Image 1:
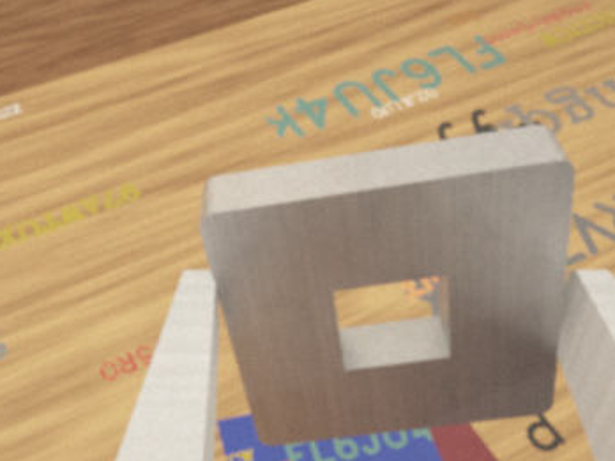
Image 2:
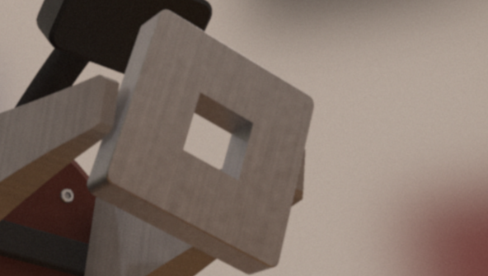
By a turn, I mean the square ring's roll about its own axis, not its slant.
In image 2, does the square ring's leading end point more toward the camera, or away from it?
Toward
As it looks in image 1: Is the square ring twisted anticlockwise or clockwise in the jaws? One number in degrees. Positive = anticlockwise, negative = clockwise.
10
